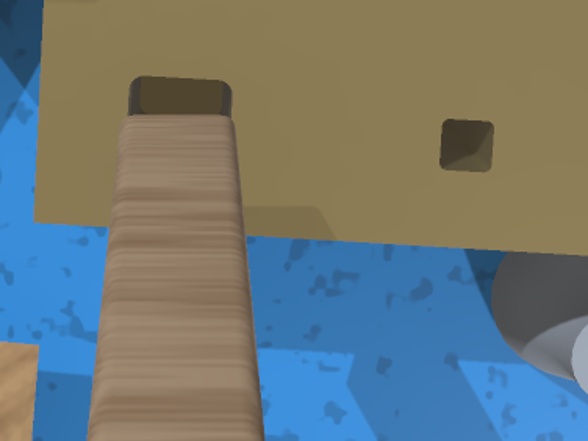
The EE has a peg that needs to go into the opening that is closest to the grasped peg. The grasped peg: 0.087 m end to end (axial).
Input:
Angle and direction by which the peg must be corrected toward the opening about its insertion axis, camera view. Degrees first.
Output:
3° clockwise
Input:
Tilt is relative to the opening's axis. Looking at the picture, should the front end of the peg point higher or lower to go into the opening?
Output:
lower
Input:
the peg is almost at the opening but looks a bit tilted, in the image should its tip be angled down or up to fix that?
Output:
its tip should be angled down.
